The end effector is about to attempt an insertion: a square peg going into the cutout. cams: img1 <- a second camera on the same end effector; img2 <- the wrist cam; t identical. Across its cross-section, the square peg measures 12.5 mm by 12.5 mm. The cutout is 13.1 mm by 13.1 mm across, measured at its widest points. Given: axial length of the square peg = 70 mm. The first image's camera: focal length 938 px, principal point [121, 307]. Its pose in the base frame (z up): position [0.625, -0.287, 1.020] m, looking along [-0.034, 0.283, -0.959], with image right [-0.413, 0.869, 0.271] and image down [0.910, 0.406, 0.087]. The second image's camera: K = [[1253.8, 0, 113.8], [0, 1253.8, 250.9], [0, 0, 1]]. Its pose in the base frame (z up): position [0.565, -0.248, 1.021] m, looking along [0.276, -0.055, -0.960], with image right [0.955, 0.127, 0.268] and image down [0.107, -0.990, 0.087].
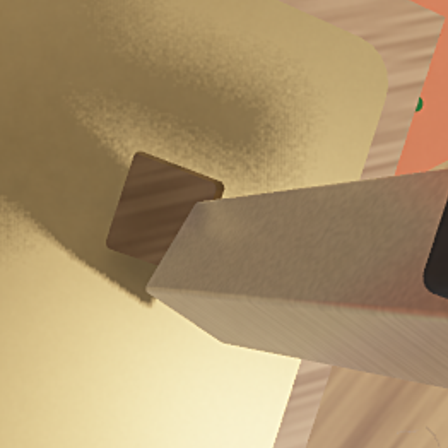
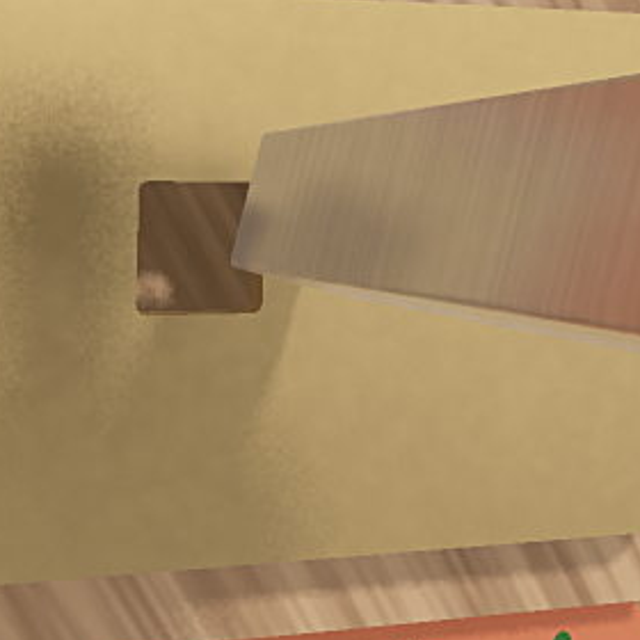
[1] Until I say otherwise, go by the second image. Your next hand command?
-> Tilt the square peg's tail end 2° down in the image and 3° farther from the camera, pivoting on its tip. Twist it 15° counterclockwise, as seen from its tail end. Shift the square peg 4.9 mm down in the image and 5.2 mm closer to the camera. Then guide it straight in.
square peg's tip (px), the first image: [212, 273]
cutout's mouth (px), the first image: [166, 214]
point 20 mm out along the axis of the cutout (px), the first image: [224, 213]
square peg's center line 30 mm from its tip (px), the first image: [356, 279]
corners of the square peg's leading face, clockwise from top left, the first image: [197, 199], [277, 257], [226, 345], [143, 290]
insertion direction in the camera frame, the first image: [-0.27, -0.09, 0.96]
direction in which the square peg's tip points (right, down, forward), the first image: [-0.33, -0.05, 0.94]
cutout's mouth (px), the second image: [201, 248]
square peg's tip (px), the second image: [310, 215]
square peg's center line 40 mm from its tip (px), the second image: [562, 224]
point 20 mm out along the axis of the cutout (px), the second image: [282, 268]
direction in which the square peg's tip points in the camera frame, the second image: [-0.22, -0.04, 0.98]
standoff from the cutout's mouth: 11.9 mm
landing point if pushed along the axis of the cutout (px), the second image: [259, 208]
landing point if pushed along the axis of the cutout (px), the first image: [178, 268]
